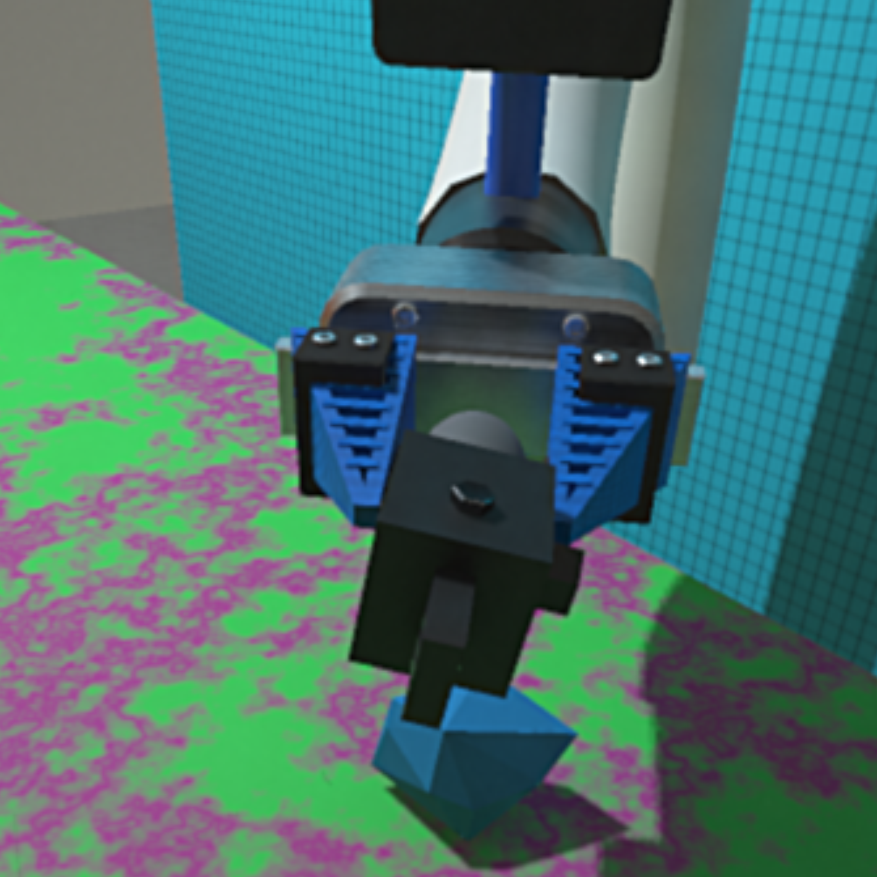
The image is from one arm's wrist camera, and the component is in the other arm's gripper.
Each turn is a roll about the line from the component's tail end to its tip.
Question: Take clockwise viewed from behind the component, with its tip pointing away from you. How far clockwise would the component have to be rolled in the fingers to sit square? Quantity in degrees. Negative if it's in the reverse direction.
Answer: +10
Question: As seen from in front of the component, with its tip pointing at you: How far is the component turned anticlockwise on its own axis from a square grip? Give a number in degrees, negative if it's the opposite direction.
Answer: -10
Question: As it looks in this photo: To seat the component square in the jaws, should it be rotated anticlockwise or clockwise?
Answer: Anticlockwise
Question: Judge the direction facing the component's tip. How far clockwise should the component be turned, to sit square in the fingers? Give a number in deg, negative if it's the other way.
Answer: -10
